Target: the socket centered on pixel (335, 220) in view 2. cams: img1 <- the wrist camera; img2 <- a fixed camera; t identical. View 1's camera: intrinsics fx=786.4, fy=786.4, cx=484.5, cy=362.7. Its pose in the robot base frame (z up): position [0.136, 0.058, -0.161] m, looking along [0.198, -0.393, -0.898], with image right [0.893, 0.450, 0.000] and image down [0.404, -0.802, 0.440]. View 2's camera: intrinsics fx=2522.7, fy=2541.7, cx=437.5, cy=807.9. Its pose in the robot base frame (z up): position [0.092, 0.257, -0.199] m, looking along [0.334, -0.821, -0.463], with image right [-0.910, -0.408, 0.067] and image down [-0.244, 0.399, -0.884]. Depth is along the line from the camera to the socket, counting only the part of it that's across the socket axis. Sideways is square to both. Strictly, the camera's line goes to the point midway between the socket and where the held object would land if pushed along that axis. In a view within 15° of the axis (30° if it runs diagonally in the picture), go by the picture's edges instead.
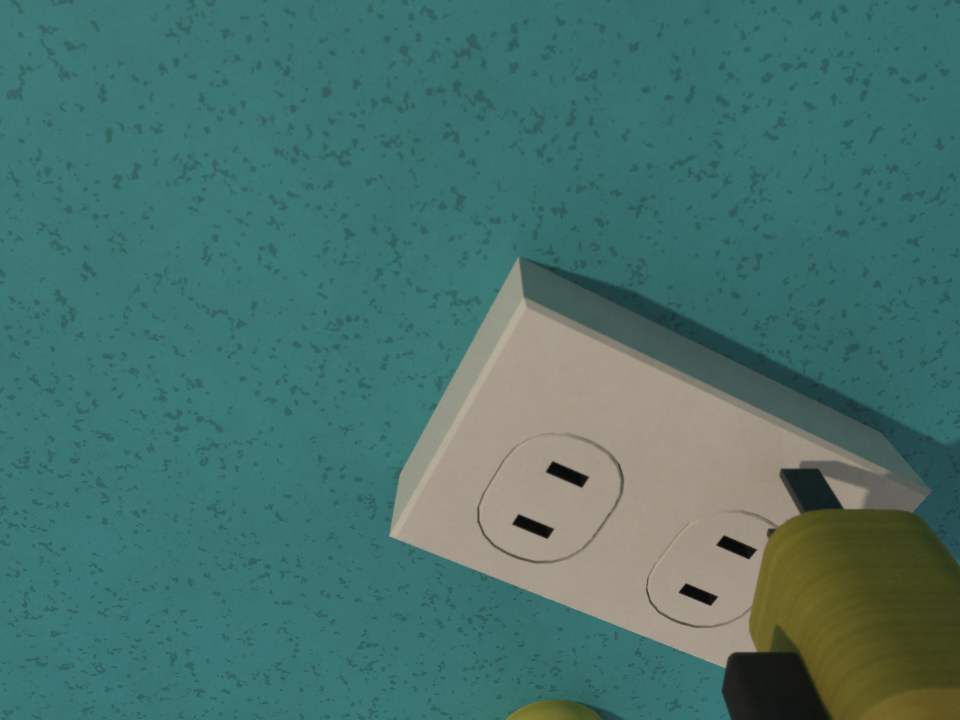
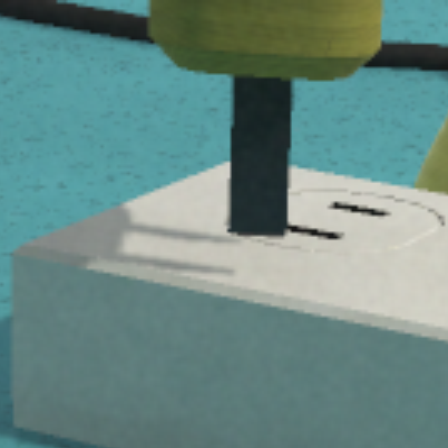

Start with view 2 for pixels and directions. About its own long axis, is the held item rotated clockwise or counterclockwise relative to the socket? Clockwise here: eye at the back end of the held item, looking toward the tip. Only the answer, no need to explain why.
Counterclockwise
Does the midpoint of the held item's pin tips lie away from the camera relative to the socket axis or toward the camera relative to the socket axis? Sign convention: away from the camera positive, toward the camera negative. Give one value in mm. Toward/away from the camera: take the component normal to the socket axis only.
-19
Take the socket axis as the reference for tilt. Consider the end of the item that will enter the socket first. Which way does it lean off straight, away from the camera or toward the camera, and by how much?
Toward the camera, 2°
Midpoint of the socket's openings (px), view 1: (717, 571)
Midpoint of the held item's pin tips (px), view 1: (791, 501)
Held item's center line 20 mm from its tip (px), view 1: (836, 584)
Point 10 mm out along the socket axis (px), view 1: (732, 609)
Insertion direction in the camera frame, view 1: [0.00, -0.44, 0.90]
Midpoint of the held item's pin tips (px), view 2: (258, 221)
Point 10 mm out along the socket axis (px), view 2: (339, 135)
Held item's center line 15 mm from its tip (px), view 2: (263, 82)
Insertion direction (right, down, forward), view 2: [-0.07, 0.88, 0.46]
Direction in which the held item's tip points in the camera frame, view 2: [-0.07, 0.90, 0.44]
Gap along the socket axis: 5 mm
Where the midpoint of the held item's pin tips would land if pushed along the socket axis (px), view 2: (256, 261)
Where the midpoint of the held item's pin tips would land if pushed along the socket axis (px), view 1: (782, 485)
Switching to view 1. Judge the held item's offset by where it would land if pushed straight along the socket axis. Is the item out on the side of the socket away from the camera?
No
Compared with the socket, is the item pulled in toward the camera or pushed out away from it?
Pulled in
